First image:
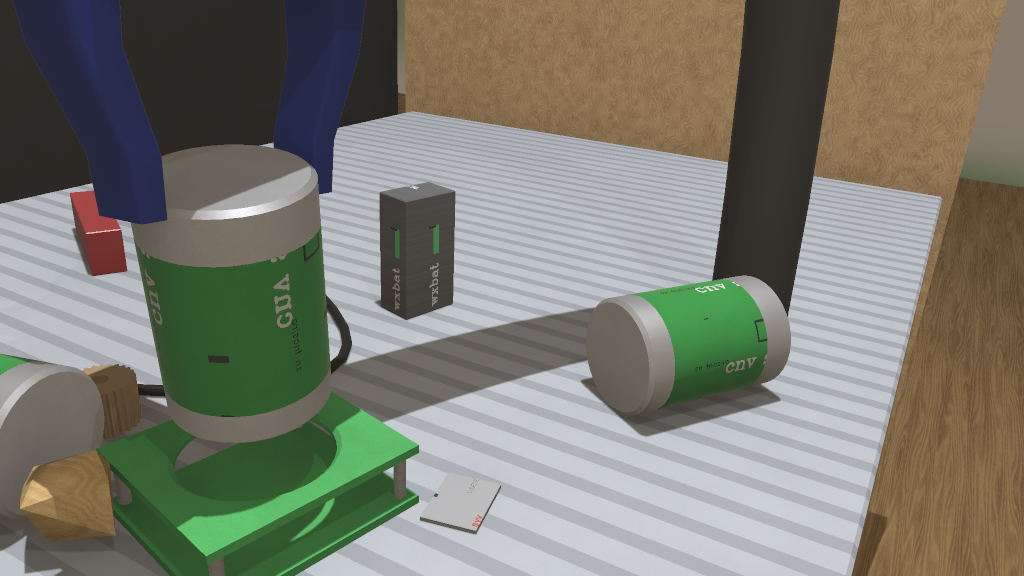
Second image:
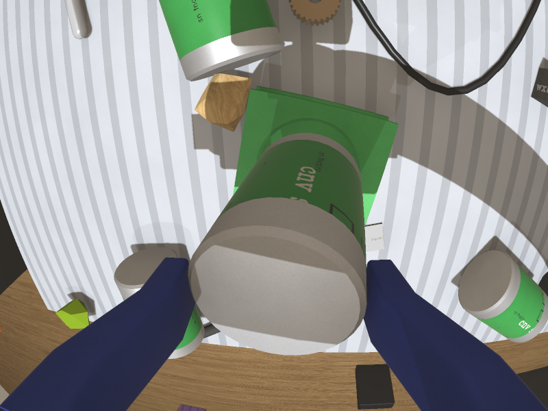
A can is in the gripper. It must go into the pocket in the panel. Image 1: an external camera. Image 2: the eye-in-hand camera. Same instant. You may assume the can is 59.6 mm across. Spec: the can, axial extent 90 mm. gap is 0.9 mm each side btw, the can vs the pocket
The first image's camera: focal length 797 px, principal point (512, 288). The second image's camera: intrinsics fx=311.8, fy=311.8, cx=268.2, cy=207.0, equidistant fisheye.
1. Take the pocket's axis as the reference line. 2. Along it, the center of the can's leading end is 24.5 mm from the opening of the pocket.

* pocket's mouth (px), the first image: (257, 448)
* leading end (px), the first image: (252, 394)
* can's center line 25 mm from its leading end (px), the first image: (245, 340)
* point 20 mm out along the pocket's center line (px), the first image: (253, 404)
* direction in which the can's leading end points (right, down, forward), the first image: [-0.06, 0.86, 0.50]
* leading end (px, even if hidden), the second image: (307, 183)
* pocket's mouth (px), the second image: (307, 169)
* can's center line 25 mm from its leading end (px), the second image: (301, 206)
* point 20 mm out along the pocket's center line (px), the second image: (307, 181)
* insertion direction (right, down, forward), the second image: [0.12, -0.44, 0.89]
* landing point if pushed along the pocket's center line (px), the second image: (307, 169)
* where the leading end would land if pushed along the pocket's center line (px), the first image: (257, 448)
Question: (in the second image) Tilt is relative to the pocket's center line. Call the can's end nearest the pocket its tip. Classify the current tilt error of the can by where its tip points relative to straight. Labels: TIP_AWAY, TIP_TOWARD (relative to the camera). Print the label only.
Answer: TIP_TOWARD
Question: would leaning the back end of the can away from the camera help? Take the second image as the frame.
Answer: no
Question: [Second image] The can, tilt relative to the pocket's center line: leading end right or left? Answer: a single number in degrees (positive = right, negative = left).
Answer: 6
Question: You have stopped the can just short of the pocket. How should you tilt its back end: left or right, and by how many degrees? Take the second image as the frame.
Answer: Right, 6°
